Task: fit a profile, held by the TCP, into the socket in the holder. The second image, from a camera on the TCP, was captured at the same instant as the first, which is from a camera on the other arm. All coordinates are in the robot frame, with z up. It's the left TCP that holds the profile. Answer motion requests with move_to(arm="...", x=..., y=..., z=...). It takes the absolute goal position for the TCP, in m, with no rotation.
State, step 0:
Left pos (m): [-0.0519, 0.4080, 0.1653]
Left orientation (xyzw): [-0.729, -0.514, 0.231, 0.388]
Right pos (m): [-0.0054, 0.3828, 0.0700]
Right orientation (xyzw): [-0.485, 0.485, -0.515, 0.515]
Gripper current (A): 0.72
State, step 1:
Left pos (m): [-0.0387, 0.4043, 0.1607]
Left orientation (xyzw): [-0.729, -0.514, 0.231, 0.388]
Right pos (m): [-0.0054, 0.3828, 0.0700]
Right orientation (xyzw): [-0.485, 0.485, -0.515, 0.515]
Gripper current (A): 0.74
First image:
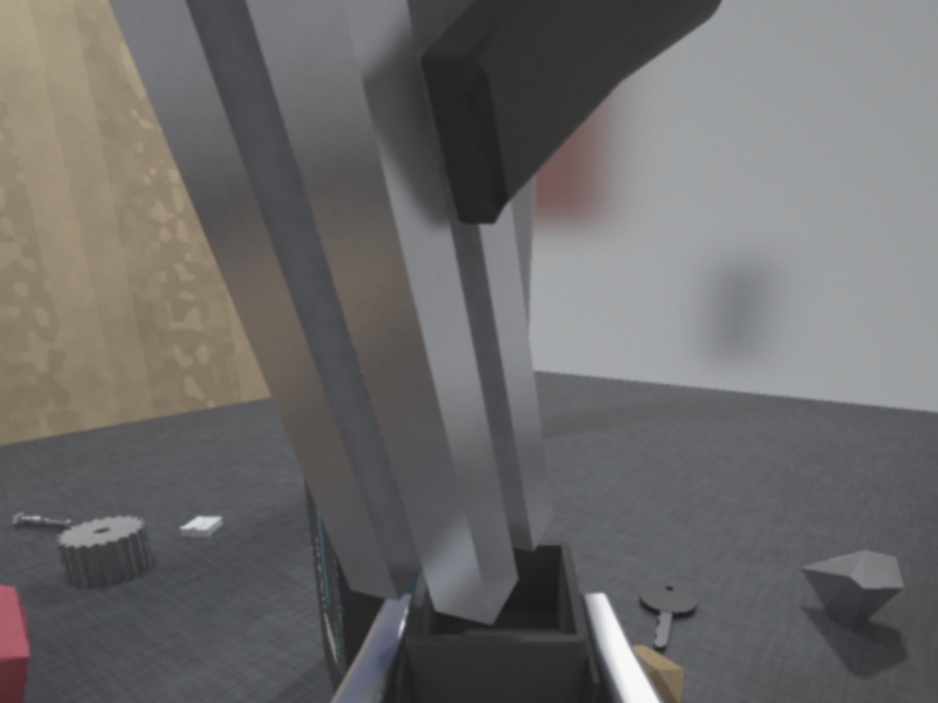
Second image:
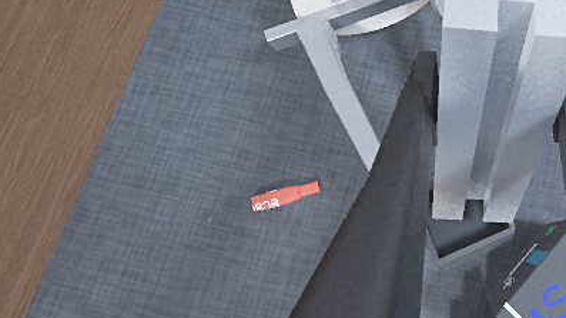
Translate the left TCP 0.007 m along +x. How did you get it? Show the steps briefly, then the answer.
Now at [-0.0387, 0.4043, 0.1607]
Move by [0.0070, 0.0000, 0.0000]
x: -0.0387 + 0.0070 = -0.0317
y: 0.4043 + 0.0000 = 0.4043
z: 0.1607 + 0.0000 = 0.1607
So: move_to(arm="left", x=-0.0317, y=0.4043, z=0.1607)
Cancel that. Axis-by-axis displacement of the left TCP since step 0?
[0.0132, -0.0037, -0.0046]
